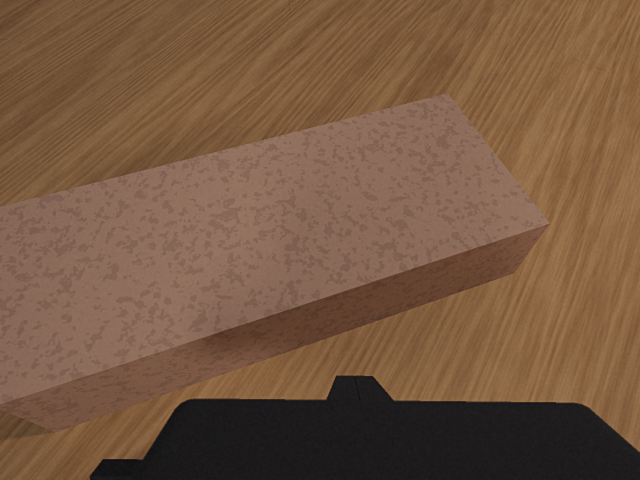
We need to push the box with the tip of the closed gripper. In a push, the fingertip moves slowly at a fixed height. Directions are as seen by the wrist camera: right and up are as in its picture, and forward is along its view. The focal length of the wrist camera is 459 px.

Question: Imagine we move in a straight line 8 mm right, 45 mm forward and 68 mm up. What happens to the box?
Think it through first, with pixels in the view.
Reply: The push goes from (354, 384) to (365, 183).
In the view, it goes mostly up.
The center of mass is at (275, 242). Projected to the push's height, it's at (274, 237).
The push's line passes right of the center of mass.
Pushing up, right of the center of mass, turns it counterclockwise.
Answer: It slides, and turns counterclockwise by about 30° (seen from above).

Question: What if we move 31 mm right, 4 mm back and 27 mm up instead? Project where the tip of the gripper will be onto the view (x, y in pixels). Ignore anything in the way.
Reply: (455, 299)

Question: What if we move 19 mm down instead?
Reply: (354, 447)
